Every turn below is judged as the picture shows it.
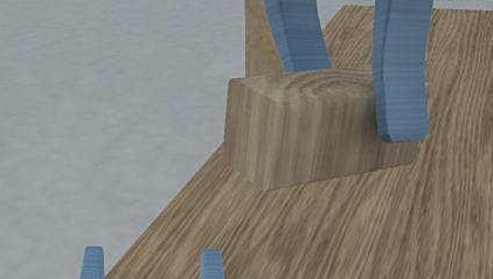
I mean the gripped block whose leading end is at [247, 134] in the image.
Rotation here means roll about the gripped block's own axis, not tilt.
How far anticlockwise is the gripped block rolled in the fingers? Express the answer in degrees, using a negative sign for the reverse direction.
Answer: -28
